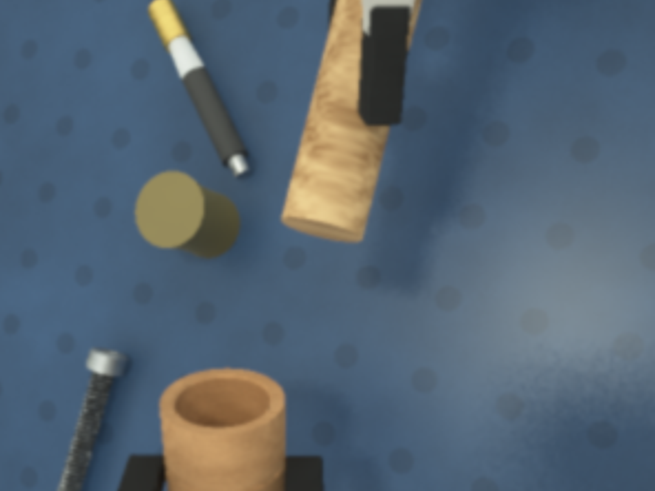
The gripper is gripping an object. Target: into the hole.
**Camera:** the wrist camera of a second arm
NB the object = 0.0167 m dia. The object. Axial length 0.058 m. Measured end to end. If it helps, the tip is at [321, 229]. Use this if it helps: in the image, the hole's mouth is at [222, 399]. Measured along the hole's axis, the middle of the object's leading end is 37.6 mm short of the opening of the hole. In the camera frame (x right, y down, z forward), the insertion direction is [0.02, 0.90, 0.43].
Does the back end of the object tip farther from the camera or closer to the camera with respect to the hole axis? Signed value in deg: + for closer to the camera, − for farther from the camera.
-30

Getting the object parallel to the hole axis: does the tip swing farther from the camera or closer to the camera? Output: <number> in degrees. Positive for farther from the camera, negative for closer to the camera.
30

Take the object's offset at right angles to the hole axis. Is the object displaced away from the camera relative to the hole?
Yes
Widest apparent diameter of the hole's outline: 96 px
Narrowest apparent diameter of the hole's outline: 50 px
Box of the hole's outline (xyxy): [174, 375, 270, 425]
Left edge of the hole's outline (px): [174, 400]
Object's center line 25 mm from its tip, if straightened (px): [323, 103]
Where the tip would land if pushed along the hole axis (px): [319, 391]
